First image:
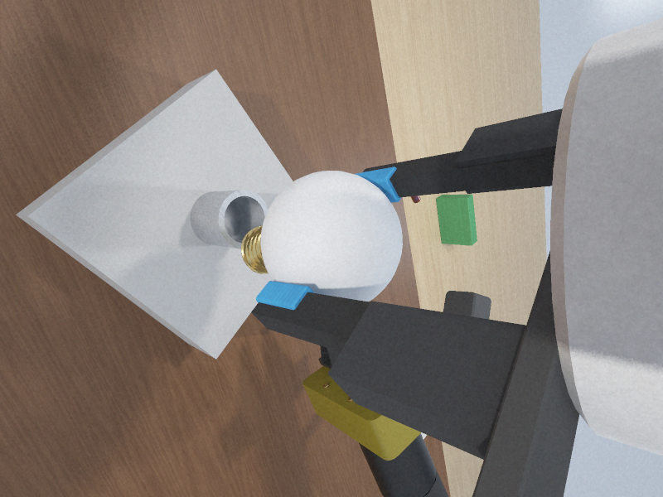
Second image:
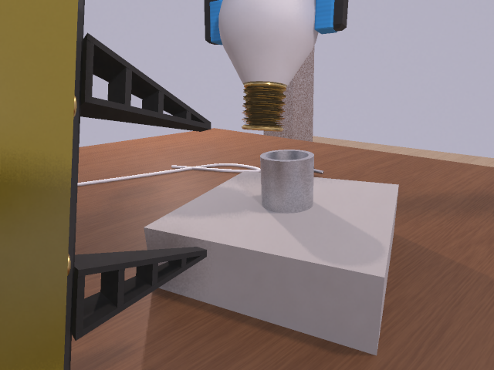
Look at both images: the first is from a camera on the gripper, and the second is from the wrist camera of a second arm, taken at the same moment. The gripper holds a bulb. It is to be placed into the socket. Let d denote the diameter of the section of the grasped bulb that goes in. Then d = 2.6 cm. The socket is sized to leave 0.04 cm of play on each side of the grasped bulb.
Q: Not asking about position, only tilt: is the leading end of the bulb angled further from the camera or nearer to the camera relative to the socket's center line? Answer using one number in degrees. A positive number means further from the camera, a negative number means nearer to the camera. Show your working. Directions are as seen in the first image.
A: If it were straight, the bulb would be seen about 36° from end-on
It's seen about 28° from end-on
Its back end leans 36 - 28 = 8° nearer to the camera, so its leading end points further from the camera
Answer: 8
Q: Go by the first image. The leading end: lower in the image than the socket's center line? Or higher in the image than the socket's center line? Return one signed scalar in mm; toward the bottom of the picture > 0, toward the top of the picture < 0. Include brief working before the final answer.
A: Leading end at (262, 249), socket at (245, 219)
Gap along the axis ≈ 16.8 mm
Pushed straight in, it lands at (244, 247)
Its miss has a component of 27.7 px toward the bottom of the picture
Scale that way ≈ 1.77 px/mm
Offset = 27.7 / 1.77 = 15.6 mm
Answer: 15.6
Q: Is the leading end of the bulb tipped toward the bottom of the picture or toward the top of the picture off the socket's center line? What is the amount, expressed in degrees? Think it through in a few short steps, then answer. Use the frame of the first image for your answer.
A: Leading end at (262, 249)
50 mm back along its center line: (318, 243)
If it were straight, that would be at (329, 259)
The difference has a component of 15.2 px toward the top of the picture
At about 2.29 px/mm, that's 15.2 / 2.29 = 6.6 mm
Its back end leans asin(6.6 / 50) = 8° that way, so its leading end points toward the bottom of the picture
Answer: down, 8°
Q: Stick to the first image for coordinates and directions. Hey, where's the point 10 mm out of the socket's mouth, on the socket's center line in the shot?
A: (255, 220)
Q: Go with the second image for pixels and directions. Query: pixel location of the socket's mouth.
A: (286, 155)
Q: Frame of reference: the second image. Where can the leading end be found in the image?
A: (262, 130)
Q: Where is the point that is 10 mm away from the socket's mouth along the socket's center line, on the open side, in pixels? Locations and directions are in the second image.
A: (286, 139)
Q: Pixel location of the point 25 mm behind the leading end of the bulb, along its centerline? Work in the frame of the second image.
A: (265, 87)
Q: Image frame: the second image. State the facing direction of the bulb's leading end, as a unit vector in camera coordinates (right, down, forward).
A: [-0.05, 0.99, 0.14]
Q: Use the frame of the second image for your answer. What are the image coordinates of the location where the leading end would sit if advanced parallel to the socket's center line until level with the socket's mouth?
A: (263, 157)
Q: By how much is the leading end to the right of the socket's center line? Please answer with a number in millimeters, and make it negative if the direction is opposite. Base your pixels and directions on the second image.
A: -14.6
